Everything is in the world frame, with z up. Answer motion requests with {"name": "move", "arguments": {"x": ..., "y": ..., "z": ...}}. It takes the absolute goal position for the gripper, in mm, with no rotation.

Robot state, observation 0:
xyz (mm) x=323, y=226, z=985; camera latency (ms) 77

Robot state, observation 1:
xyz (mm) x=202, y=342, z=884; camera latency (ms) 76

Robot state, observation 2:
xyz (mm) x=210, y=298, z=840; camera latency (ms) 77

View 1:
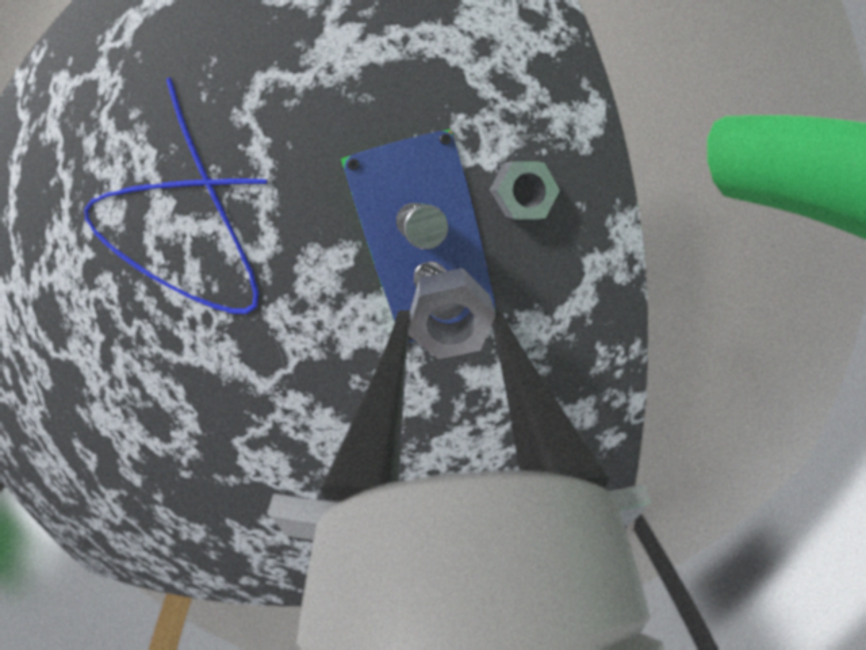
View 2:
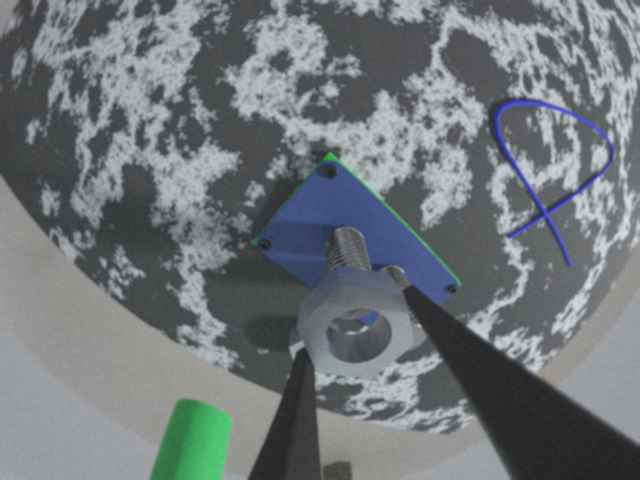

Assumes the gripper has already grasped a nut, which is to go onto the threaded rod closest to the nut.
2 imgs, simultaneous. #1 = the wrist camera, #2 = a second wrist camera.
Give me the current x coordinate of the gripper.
210
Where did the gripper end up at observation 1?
x=202, y=342, z=884
